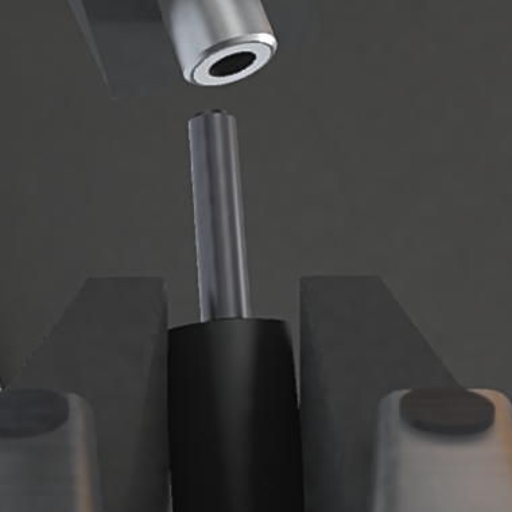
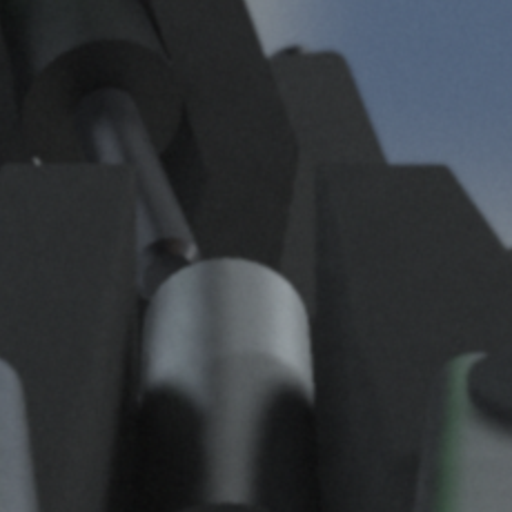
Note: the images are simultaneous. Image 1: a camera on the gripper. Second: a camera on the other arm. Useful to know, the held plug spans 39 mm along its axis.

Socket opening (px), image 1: (232, 64)
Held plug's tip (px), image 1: (211, 114)
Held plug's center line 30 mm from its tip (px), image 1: (238, 490)
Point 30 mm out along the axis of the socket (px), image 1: (361, 406)
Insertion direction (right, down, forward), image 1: [-0.32, -0.87, 0.37]
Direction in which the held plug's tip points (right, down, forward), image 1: [-0.07, -0.94, 0.34]
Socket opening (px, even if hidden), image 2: (226, 326)
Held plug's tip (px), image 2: (168, 276)
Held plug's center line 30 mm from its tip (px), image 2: (68, 26)
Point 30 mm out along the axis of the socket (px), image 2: (226, 71)
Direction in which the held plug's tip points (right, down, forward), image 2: [0.25, 0.36, -0.90]
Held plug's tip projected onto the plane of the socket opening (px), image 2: (166, 313)
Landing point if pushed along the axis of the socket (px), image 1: (198, 78)

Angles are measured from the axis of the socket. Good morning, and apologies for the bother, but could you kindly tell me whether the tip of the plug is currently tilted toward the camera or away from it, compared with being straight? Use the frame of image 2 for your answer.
Away

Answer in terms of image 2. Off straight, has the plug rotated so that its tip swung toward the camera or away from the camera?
Away from the camera

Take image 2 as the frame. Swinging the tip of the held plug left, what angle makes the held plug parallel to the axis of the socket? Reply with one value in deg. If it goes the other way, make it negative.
14.8

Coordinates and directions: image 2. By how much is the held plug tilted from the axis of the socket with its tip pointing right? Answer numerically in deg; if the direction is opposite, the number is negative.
14.8

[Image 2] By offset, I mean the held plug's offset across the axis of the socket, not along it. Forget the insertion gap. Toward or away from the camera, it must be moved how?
Away from the camera

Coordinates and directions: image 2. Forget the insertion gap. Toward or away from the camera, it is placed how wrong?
Too much toward the camera
